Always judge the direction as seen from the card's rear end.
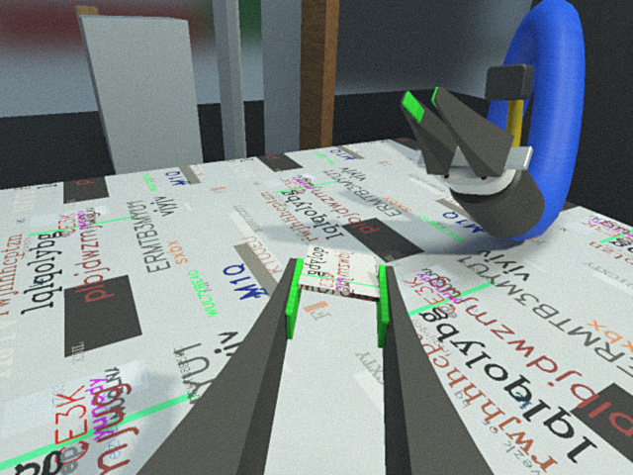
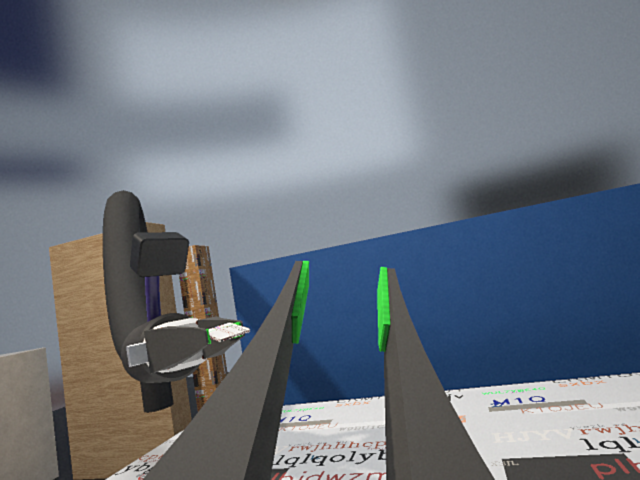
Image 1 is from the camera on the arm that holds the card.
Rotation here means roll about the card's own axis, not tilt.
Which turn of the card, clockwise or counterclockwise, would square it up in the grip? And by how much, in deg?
5° counterclockwise
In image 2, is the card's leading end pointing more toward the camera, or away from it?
toward
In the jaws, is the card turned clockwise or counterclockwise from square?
clockwise
